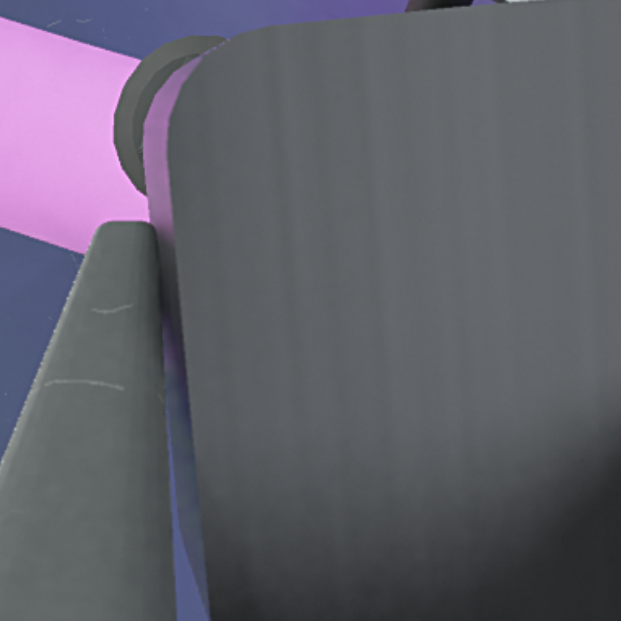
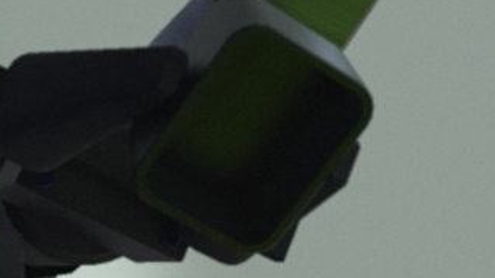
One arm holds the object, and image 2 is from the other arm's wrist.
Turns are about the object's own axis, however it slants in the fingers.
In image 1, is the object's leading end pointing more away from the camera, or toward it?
Away
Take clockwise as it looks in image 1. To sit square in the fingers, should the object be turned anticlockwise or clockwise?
Clockwise
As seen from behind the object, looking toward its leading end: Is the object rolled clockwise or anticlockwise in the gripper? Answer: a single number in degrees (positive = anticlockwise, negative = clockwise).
+5
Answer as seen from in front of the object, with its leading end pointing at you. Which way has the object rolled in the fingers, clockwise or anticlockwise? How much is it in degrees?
5° clockwise
